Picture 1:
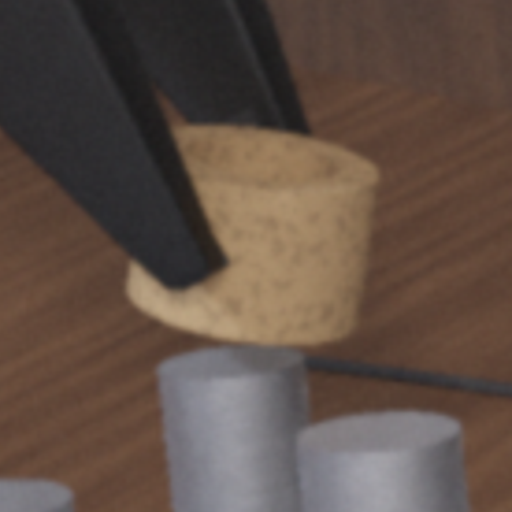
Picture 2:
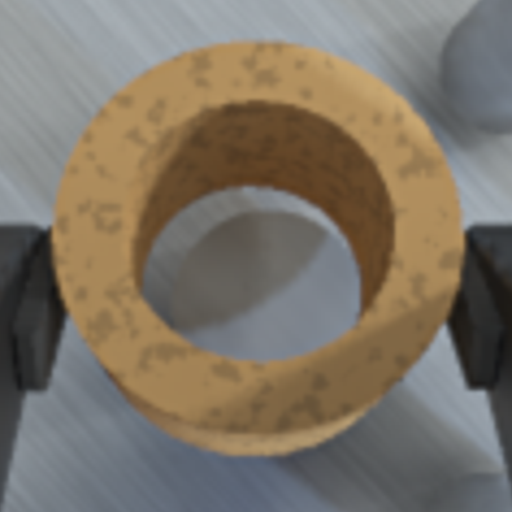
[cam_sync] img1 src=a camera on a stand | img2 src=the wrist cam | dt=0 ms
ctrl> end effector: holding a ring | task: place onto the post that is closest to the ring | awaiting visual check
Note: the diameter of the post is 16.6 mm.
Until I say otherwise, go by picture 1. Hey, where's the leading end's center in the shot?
x=242, y=307
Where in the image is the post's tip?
x=230, y=362
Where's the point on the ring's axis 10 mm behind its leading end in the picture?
x=253, y=223
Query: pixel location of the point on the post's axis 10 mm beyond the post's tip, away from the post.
x=221, y=275
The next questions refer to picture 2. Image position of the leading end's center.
x=251, y=290
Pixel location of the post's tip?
x=269, y=306
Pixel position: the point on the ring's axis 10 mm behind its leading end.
x=255, y=257
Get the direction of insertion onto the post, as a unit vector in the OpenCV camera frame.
[-0.02, 0.17, 0.99]
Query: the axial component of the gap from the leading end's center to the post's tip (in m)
0.0060
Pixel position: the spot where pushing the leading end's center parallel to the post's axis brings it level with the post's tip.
x=250, y=289
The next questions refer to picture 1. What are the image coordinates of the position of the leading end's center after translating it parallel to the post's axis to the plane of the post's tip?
x=247, y=358
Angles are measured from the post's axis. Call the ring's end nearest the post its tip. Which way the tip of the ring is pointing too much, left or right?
It points too much to the left.
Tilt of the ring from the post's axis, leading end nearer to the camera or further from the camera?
Further
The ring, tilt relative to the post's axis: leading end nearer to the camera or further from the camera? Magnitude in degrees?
6° further
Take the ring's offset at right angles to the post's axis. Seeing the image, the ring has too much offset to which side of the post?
The right
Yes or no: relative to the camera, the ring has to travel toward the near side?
Yes
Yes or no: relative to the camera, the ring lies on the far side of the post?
Yes
